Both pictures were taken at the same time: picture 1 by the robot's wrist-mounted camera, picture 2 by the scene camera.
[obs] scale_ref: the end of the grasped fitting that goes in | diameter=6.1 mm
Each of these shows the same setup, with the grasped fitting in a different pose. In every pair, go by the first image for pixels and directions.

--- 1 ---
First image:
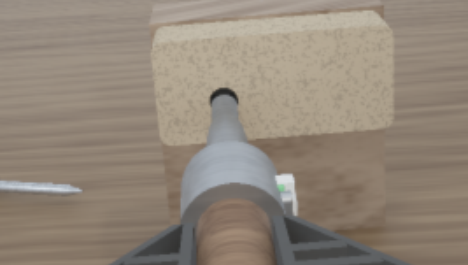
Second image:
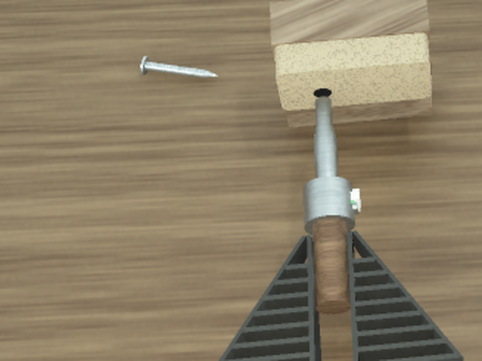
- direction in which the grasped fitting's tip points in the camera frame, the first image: [-0.04, -0.28, 0.96]

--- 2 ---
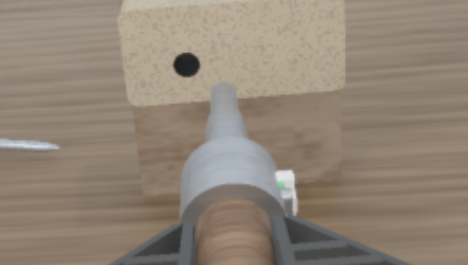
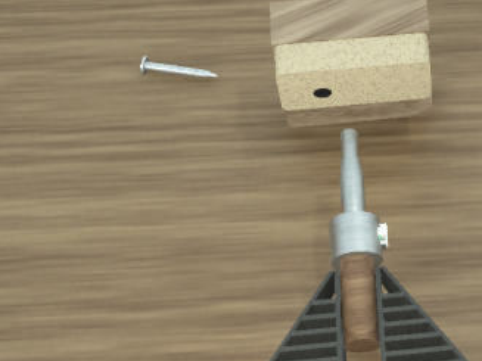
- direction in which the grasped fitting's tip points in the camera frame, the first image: [-0.04, -0.34, 0.94]

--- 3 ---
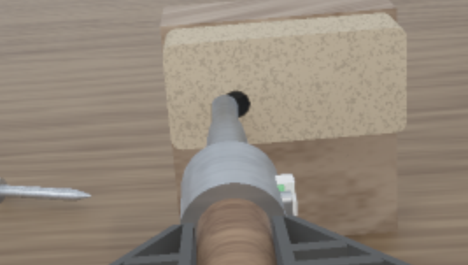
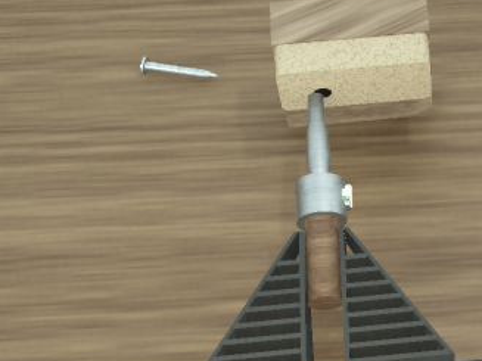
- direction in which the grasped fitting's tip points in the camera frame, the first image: [-0.04, -0.28, 0.96]
